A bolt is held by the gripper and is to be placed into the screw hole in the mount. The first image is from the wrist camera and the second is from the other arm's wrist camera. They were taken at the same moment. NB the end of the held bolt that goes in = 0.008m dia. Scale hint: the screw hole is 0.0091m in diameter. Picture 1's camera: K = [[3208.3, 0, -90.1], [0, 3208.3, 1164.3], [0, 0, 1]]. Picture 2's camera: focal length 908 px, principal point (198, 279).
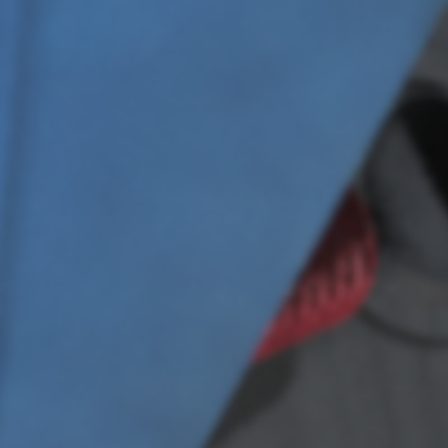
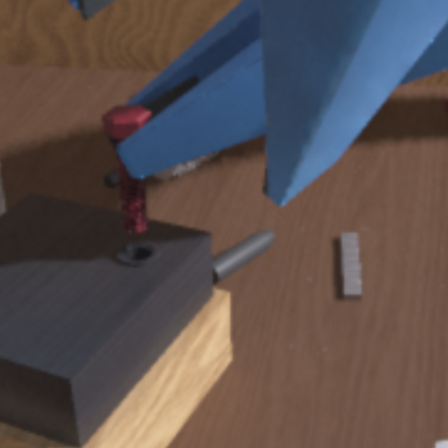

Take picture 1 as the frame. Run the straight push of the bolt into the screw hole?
Yes. It's lined up and straight, so slide it straight in.
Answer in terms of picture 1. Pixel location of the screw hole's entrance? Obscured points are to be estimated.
(423, 195)
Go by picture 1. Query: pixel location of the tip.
(313, 241)
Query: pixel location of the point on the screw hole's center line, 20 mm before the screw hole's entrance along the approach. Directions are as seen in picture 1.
(161, 308)
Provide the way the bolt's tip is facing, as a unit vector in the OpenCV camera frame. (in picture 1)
[0.69, -0.43, 0.58]
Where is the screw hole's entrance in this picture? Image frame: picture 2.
(137, 251)
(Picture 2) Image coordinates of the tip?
(135, 227)
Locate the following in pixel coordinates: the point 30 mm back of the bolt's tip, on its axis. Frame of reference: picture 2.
(128, 139)
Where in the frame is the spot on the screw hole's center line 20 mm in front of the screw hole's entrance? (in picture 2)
(132, 195)
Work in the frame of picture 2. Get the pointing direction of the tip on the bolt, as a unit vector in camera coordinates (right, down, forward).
[0.04, 0.84, 0.54]
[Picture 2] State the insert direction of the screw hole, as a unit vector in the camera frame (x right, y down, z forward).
[0.04, 0.84, 0.54]
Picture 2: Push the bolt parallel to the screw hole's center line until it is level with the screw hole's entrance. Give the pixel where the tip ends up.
(137, 251)
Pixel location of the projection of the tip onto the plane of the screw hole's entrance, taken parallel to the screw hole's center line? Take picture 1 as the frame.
(424, 193)
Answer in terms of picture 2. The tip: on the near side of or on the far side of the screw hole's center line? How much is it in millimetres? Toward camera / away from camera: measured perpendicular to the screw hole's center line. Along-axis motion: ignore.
0 mm
